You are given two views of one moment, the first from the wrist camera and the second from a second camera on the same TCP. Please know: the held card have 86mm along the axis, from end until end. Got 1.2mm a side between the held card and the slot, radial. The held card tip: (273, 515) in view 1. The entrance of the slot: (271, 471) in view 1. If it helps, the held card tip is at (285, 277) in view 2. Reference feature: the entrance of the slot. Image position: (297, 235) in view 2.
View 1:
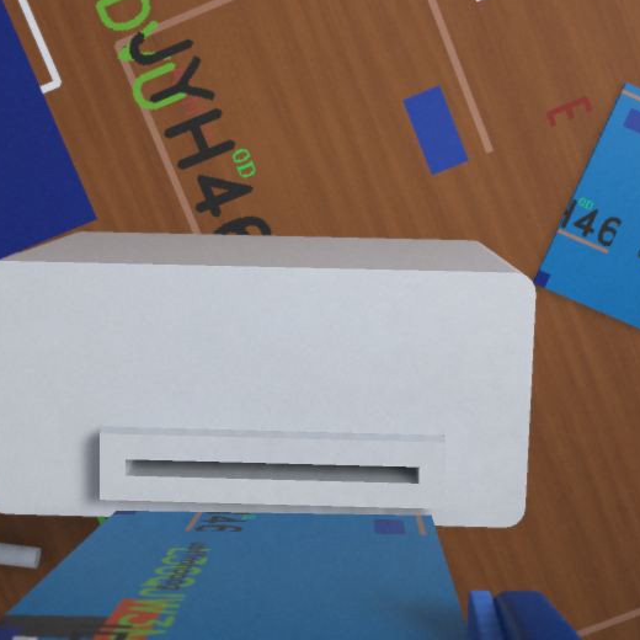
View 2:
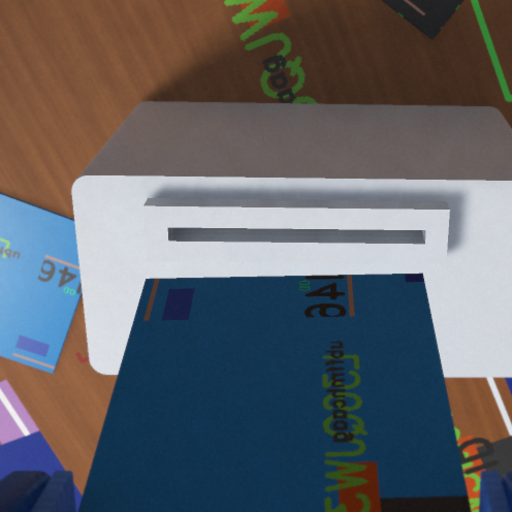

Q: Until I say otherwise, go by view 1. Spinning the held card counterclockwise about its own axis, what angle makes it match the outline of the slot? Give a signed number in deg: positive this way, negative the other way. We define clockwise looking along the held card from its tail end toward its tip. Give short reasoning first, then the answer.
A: Across its tip, its midline runs from (124, 513) to (423, 517)
Matched to the slot, that would run from (124, 510) to (423, 520)
So it's rolled about 1° counterclockwise
Answer: -1
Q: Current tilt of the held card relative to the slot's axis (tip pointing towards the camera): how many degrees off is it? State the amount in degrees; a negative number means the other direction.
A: -8
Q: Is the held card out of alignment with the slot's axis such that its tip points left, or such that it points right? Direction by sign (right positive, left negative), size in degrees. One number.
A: 3
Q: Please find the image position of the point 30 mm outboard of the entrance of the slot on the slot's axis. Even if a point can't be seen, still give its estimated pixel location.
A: (260, 530)
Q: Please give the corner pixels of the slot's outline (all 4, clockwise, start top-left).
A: (125, 459), (419, 467), (418, 483), (125, 475)
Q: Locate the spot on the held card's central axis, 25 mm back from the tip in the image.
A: (258, 553)
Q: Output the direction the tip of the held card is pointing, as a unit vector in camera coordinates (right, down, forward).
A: [0.04, 0.01, 1.00]
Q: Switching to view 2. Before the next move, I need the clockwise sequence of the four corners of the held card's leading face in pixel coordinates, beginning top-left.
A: (153, 277), (415, 272), (415, 276), (153, 281)
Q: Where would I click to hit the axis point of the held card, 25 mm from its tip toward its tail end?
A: (281, 359)
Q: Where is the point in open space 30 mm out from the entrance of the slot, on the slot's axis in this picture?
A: (291, 299)
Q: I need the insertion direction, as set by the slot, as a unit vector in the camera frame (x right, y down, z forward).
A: [-0.02, -0.37, 0.93]
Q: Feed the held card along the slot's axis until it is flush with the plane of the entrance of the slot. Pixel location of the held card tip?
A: (290, 233)
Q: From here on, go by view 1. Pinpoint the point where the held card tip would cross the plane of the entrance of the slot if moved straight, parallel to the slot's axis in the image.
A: (279, 474)
